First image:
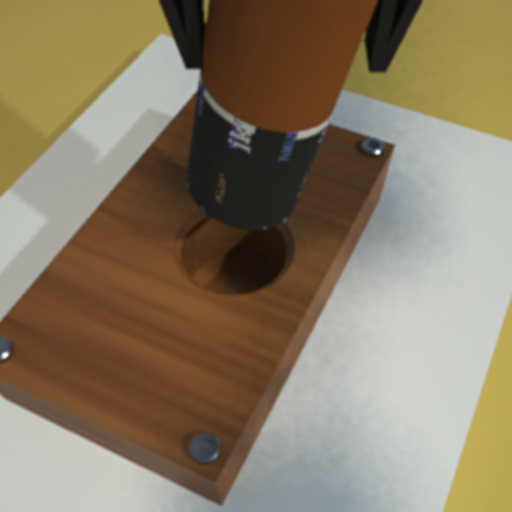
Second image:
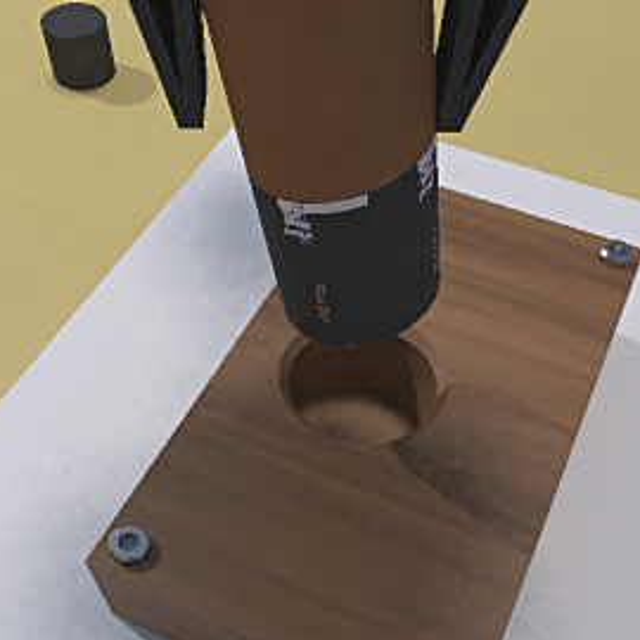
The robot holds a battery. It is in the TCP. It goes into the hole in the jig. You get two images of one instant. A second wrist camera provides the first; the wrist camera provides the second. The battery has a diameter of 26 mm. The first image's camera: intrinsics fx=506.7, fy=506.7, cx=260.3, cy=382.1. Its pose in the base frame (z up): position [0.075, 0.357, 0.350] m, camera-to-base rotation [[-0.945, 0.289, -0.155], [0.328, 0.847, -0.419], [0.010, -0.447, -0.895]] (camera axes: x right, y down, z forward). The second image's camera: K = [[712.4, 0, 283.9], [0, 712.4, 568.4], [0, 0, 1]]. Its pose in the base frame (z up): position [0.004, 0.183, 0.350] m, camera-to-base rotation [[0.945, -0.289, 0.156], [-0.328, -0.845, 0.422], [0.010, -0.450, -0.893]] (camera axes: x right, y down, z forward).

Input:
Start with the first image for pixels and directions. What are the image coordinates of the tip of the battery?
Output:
(242, 187)

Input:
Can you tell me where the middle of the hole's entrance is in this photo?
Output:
(234, 245)

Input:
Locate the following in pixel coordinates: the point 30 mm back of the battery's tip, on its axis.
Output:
(275, 60)

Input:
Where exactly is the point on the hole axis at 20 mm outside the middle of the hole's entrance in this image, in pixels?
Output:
(230, 186)

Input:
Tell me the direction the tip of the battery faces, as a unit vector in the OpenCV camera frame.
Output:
[-0.23, 0.42, 0.88]

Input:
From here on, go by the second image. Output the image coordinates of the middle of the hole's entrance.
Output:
(363, 375)

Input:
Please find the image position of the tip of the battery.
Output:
(360, 288)

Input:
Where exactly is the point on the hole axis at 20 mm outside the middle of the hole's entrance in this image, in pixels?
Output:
(376, 292)

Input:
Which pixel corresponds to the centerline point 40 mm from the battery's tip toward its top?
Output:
(320, 17)

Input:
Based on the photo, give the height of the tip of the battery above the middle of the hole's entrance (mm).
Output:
20.2 mm

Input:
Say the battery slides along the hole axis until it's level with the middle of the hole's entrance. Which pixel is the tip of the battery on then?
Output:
(349, 373)

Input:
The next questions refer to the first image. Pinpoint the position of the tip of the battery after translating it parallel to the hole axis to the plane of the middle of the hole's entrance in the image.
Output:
(244, 247)

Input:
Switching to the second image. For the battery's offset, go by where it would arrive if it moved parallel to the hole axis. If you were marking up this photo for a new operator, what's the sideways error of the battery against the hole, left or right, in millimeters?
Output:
Left, 2.8 mm

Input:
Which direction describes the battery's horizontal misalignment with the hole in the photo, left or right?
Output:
Left

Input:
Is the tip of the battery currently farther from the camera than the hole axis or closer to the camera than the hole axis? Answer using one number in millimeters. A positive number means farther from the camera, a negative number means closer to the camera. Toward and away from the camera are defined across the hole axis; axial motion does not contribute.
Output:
0.1

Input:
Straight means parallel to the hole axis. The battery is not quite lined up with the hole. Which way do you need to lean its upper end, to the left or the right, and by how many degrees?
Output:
To the right, 13°
